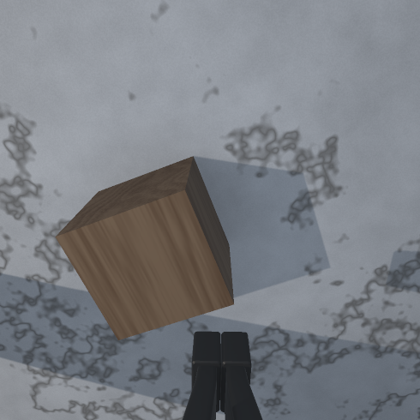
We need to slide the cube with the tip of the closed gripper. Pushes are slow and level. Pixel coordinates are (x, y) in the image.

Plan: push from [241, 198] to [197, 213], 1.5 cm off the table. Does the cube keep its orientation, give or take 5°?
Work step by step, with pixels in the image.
In the image, it goes mostly left.
The center of mass is at [158, 241]. Projected to the push's height, it's at [162, 228].
The push's line passes through the center of mass.
Pushing left, through the center of mass, slides it with almost no turn.
Answer: Yes
